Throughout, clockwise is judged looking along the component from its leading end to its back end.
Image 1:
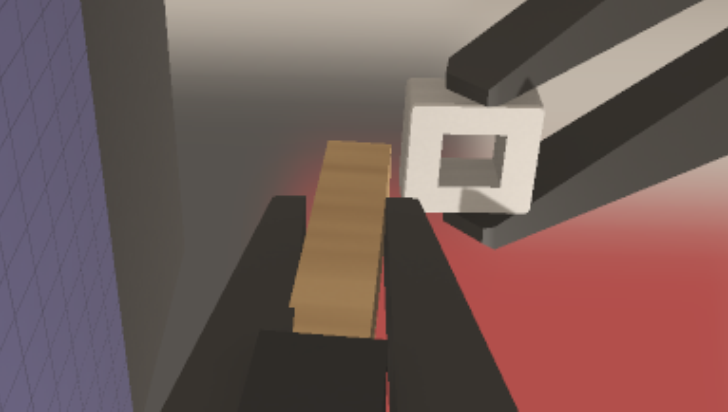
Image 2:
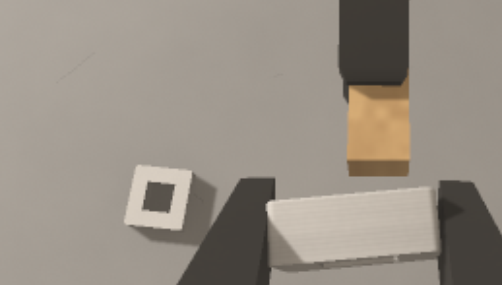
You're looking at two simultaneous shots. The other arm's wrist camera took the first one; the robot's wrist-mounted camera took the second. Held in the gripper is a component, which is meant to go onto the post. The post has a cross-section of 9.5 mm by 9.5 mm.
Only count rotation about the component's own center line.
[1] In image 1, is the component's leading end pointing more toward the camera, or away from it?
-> Toward
